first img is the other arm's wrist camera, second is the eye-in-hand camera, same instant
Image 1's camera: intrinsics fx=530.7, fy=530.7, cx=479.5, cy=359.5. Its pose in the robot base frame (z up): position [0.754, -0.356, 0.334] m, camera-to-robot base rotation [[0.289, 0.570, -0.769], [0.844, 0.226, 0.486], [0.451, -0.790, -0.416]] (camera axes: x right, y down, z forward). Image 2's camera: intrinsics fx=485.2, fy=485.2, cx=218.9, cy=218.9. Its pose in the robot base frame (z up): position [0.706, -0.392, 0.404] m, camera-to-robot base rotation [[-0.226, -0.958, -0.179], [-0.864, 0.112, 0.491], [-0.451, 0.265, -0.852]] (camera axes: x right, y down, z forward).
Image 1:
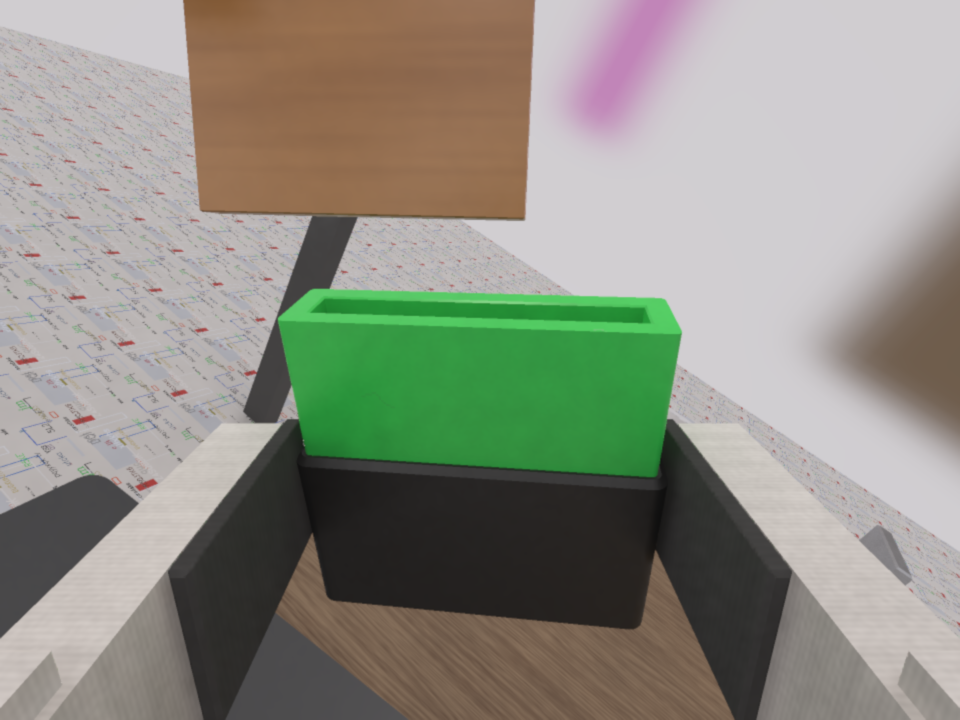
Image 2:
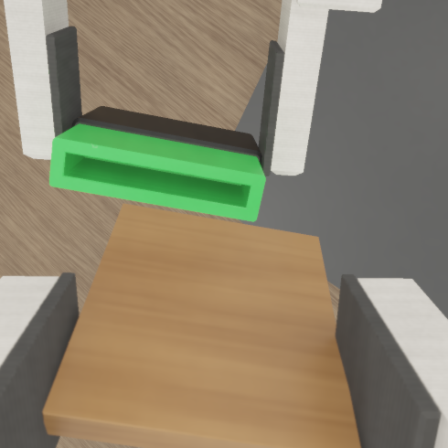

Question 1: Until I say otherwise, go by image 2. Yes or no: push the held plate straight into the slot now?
No. Swing the held plate's rear end 16° to the near side, pivoting on its leading end. Shift the held plate 16 mm left and 6 mm to the near side. Then slide it straight in.

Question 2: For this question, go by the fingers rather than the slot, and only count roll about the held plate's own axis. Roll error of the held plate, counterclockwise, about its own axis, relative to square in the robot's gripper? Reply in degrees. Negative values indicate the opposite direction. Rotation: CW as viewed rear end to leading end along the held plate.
-9
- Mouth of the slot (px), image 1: (476, 308)
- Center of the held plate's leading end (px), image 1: (363, 216)
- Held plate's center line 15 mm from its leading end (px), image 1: (361, 94)
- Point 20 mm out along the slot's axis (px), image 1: (472, 144)
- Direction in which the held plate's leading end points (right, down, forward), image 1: [-0.03, 0.98, 0.21]
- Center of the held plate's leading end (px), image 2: (220, 228)
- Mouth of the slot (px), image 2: (157, 181)
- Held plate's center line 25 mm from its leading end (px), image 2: (213, 311)
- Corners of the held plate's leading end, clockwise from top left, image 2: (123, 202), (318, 236), (311, 253), (121, 221)
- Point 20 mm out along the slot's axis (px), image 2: (147, 207)
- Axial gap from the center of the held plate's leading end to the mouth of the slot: 11 mm
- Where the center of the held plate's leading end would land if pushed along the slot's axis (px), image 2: (219, 213)
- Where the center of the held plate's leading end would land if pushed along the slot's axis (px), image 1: (372, 291)
